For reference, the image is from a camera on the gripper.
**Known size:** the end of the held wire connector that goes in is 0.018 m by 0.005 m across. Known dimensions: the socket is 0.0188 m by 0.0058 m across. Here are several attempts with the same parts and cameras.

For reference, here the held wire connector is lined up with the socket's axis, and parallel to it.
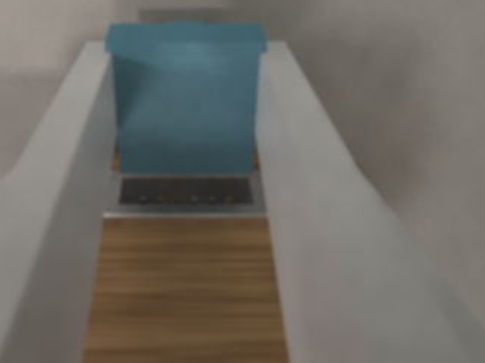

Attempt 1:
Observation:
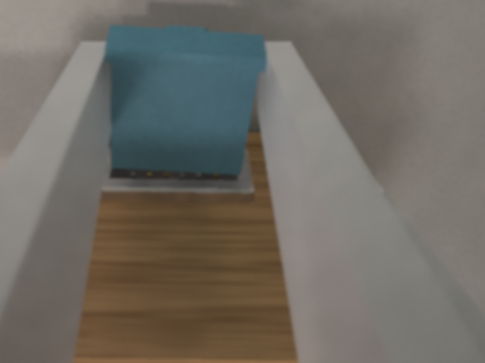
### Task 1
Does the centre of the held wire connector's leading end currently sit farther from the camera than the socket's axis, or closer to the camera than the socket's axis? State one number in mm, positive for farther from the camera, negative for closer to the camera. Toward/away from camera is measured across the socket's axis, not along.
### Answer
-2.8
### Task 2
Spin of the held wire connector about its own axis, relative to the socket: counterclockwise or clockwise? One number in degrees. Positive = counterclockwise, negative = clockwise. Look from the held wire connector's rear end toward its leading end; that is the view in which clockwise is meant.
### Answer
0
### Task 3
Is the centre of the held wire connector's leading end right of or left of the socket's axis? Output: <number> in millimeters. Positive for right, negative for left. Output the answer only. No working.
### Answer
+0.3
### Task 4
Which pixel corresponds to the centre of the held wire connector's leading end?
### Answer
x=176, y=160
